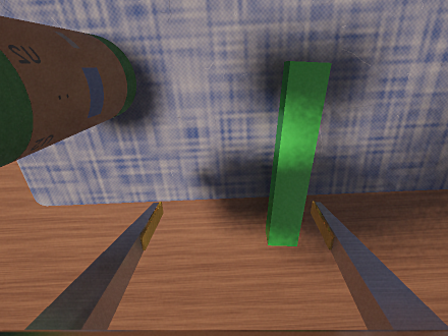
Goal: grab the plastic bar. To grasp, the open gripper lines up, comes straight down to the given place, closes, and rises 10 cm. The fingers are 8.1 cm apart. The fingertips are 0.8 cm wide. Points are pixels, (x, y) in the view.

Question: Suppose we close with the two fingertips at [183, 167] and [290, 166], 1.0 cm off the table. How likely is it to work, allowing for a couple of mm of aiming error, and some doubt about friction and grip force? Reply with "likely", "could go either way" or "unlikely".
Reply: unlikely
